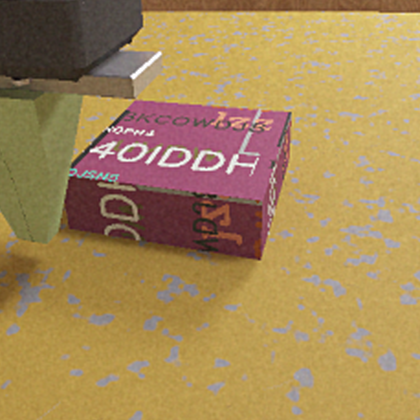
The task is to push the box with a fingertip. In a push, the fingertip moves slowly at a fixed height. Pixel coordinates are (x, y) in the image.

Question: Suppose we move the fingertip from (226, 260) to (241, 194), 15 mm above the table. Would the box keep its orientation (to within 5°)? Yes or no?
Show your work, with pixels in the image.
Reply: In the image, it goes mostly up.
The center of mass is at (187, 166). Projected to the push's height, it's at (187, 160).
The push's line passes right of the center of mass.
Pushing up, right of the center of mass, turns it counterclockwise.
Answer: No
